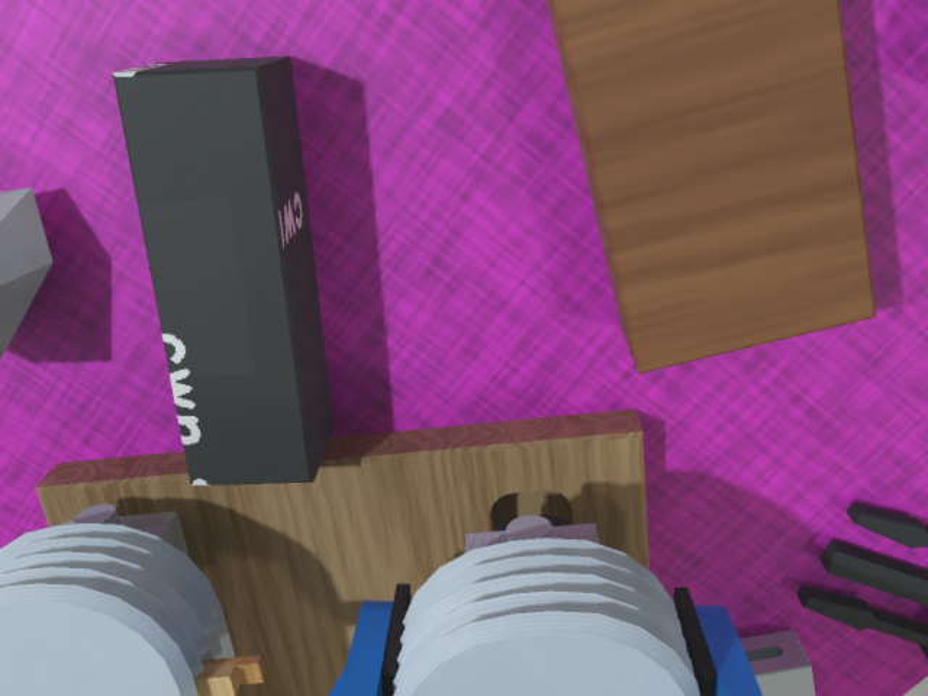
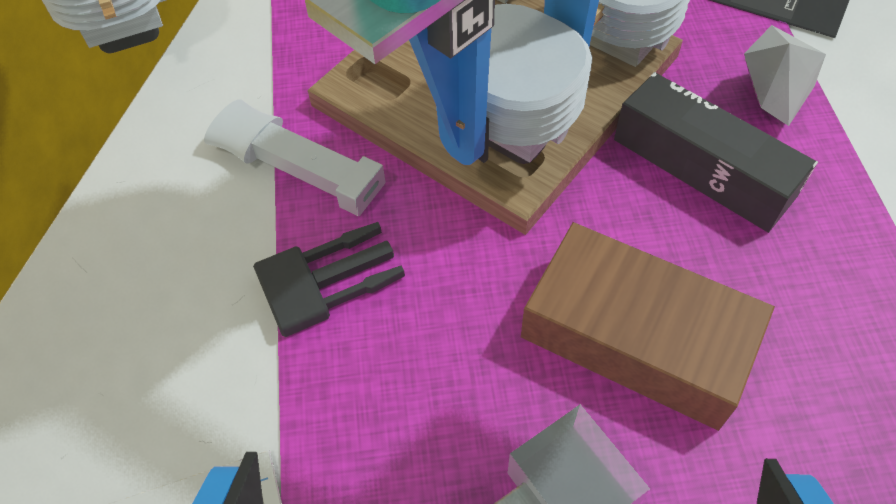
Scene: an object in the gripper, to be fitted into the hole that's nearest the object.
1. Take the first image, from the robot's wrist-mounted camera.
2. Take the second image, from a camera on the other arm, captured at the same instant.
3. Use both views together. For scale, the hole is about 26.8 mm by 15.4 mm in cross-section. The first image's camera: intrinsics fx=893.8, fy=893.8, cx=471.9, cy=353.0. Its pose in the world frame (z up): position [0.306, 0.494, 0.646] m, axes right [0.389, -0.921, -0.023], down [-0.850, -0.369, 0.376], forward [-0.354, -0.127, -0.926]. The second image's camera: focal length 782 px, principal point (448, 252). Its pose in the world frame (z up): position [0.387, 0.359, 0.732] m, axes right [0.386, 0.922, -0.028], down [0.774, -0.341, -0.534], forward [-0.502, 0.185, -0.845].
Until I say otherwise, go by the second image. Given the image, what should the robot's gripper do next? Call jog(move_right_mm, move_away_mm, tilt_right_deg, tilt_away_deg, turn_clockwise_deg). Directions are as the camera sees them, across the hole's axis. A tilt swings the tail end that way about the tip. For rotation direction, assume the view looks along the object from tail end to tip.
jog(0.0, 0.0, 0, 0, 0)
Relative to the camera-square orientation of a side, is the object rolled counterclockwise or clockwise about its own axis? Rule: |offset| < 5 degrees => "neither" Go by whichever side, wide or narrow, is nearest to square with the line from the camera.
clockwise
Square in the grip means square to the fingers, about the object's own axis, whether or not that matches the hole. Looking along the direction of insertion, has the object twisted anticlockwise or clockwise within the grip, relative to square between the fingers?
anticlockwise
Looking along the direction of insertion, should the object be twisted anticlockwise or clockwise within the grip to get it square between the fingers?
clockwise
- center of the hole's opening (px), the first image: (535, 552)
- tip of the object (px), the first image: (536, 574)
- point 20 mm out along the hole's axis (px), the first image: (540, 620)
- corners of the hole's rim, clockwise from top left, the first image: (487, 495), (570, 487), (580, 606), (502, 612)
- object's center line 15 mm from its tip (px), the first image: (540, 628)
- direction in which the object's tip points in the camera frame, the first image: [0.03, -0.38, 0.93]
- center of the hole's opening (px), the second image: (508, 151)
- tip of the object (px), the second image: (509, 139)
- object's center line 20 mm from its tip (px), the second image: (511, 101)
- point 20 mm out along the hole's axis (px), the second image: (510, 115)
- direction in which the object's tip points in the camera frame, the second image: [0.03, 0.54, 0.84]
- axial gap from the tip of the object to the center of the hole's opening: 6.9 mm
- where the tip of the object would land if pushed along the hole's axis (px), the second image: (508, 151)
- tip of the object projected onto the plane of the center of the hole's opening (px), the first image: (535, 552)
